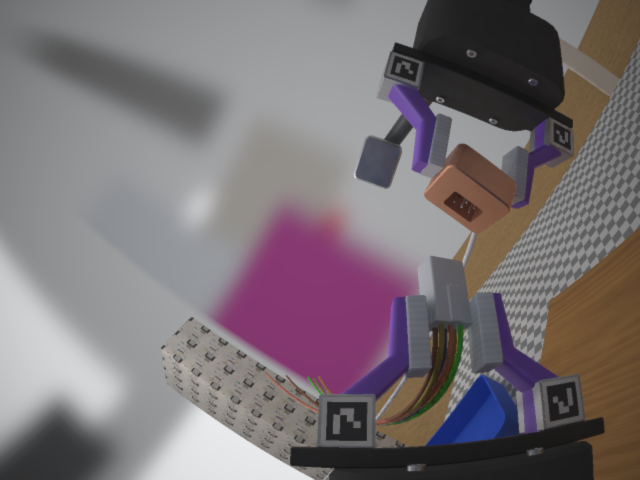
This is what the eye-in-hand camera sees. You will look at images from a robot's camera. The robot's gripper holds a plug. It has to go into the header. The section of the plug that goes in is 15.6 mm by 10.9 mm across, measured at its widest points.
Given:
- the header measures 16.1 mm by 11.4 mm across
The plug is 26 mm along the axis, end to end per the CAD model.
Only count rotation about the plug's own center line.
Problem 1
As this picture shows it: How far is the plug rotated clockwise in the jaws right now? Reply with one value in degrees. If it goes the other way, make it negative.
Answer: +20.4
